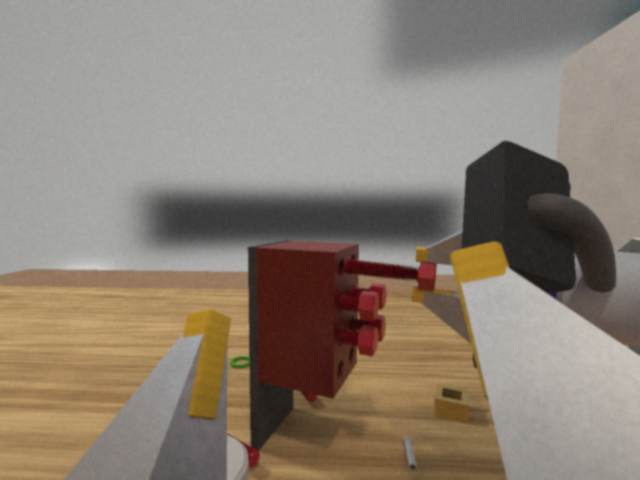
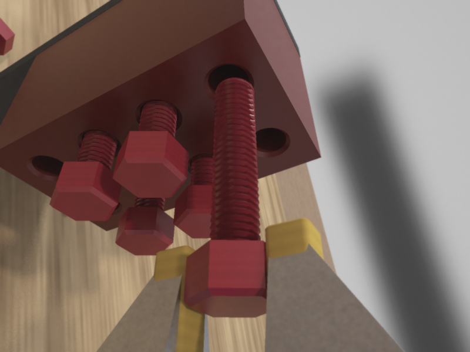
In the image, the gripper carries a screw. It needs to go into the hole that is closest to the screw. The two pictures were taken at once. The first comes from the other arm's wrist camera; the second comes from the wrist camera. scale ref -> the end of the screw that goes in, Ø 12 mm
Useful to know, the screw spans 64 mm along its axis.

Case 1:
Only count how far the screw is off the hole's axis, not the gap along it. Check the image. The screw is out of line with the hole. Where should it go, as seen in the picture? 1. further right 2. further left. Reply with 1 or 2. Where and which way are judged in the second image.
2
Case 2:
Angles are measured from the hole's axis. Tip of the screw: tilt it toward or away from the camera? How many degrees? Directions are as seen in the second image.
Away, 4°
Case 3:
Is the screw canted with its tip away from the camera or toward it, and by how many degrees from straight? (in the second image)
Tip toward the camera, 4°
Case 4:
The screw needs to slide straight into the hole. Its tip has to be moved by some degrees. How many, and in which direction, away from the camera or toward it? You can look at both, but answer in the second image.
4 degrees, away from the camera.
